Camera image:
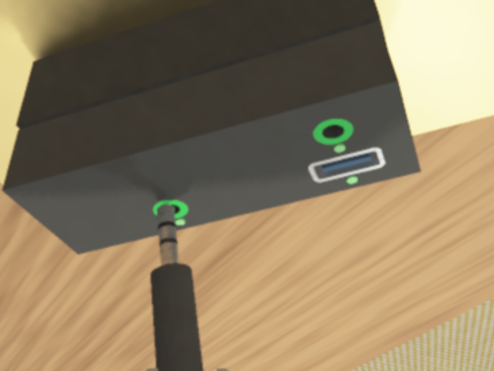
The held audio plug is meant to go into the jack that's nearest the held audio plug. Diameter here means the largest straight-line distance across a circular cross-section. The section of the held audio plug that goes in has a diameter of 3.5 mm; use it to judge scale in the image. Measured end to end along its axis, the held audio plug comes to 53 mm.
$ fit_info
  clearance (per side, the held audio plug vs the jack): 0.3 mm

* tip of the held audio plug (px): [165, 207]
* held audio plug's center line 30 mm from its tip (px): [179, 363]
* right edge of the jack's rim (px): [180, 209]
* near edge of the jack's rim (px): [170, 203]
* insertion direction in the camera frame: [-0.05, -0.72, 0.69]
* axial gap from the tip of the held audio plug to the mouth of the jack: 1.7 mm
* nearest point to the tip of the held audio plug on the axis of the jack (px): [170, 216]
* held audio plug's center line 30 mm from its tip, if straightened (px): [158, 364]
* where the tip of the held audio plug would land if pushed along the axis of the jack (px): [165, 199]
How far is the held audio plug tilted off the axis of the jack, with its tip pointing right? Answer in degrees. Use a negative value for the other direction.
-6
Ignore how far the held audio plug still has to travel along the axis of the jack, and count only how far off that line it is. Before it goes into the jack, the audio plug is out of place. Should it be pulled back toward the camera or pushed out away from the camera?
Pushed out
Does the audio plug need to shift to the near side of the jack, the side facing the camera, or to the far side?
far
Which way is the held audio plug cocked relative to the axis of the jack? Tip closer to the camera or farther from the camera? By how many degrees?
closer, 1°
